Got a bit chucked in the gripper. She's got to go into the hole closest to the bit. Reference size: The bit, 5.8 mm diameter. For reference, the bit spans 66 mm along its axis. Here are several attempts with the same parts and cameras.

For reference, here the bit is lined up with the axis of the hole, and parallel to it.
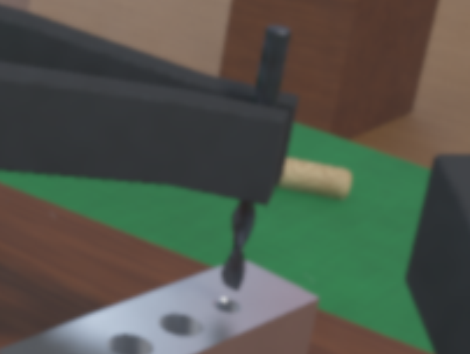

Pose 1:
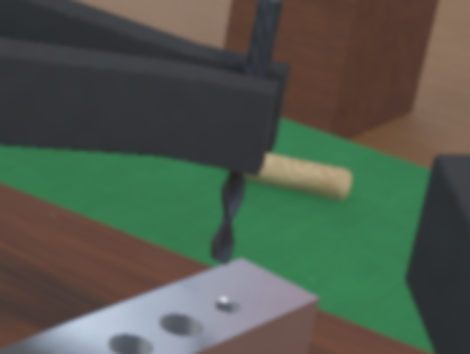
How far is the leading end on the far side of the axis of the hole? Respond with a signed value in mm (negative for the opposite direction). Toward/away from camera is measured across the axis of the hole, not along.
0.9
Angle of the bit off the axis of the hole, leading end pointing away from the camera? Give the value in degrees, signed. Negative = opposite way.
-4
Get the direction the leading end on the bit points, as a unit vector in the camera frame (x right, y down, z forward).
[-0.14, 0.94, 0.31]

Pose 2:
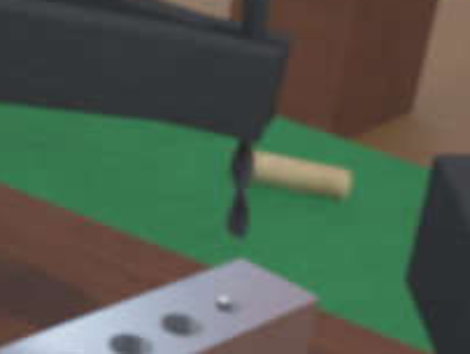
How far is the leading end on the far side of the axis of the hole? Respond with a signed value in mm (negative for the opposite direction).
1.0
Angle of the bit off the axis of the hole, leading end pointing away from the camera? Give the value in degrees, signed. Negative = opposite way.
-1
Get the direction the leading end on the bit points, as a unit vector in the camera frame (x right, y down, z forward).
[-0.02, 0.94, 0.34]

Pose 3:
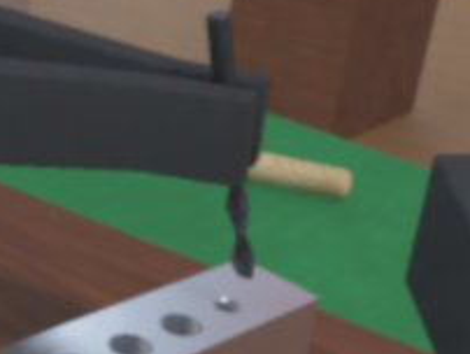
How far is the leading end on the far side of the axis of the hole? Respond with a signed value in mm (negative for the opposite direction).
-1.9
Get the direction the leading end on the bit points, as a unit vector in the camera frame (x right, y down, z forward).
[0.15, 0.92, 0.37]

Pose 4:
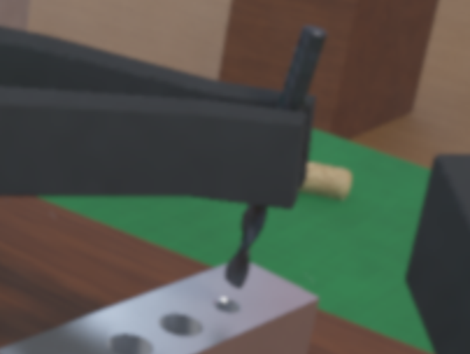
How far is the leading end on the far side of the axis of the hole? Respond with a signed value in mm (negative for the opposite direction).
-2.0
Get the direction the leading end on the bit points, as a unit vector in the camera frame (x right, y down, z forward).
[-0.22, 0.90, 0.38]

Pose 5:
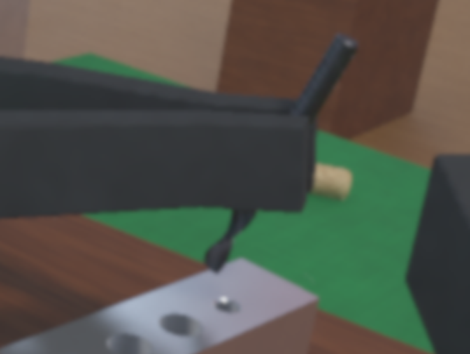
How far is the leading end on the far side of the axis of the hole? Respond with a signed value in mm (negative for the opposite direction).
0.9
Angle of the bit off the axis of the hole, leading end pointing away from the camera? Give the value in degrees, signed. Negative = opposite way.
1
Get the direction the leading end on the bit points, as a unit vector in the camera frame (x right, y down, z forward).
[-0.42, 0.81, 0.42]
